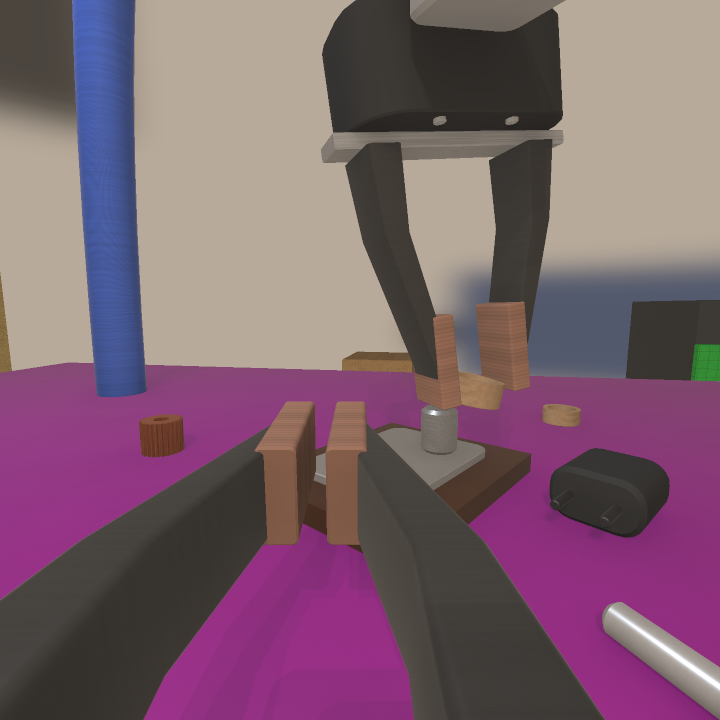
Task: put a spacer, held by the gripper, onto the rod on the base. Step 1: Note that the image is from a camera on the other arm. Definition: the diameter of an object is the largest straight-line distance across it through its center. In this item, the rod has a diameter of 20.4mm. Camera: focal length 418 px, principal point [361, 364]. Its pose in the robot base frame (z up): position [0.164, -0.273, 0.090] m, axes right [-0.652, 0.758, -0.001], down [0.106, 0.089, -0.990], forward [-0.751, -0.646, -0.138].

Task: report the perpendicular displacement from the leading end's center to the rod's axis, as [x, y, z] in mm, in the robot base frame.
[-16.5, -25.4, 0.0]
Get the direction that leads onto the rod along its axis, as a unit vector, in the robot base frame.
[0.00, 0.00, -1.00]
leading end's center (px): [468, 400]
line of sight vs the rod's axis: 76°
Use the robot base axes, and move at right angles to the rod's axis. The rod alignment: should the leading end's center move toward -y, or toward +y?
-y
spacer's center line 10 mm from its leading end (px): [473, 381]
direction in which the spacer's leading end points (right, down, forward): [-0.19, 0.97, 0.14]
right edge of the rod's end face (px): [454, 408]
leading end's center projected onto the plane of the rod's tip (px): [468, 421]
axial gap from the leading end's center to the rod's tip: 1.05 cm
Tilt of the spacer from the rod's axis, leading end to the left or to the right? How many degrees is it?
left, 11°
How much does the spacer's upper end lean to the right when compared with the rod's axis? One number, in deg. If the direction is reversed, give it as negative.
+11
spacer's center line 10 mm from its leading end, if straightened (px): [469, 380]
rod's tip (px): [439, 407]
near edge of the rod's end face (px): [439, 411]
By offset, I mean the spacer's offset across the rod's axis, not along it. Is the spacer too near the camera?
Yes
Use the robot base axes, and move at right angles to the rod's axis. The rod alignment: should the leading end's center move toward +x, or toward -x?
-x
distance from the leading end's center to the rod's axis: 3.04 cm
